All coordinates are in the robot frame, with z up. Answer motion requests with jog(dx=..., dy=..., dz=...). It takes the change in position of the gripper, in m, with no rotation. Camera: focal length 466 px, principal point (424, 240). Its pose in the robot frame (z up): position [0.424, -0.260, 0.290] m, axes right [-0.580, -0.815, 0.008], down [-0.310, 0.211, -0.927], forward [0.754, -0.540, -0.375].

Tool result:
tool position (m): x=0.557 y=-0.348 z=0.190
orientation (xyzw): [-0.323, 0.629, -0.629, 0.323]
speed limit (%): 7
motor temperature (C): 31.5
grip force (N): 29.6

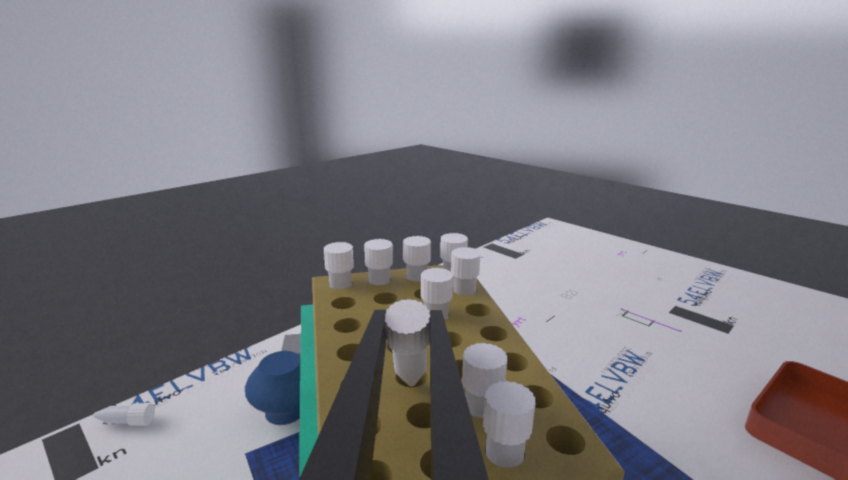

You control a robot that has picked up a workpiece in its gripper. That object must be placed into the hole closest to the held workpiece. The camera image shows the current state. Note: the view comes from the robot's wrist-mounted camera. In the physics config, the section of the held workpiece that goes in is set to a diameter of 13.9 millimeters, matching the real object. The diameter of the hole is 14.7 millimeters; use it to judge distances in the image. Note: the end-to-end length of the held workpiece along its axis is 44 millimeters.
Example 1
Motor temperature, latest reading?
31.5 C

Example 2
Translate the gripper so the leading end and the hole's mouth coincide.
jog(dx=0.004, dy=-0.003, dz=-0.001)
